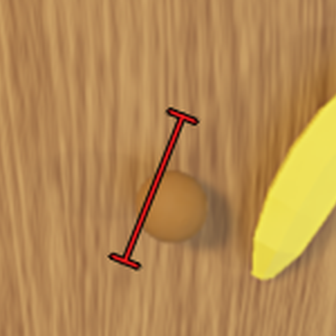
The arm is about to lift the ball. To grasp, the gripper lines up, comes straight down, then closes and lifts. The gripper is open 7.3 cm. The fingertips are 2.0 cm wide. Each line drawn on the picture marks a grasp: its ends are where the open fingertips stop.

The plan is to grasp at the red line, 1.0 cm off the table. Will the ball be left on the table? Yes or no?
No
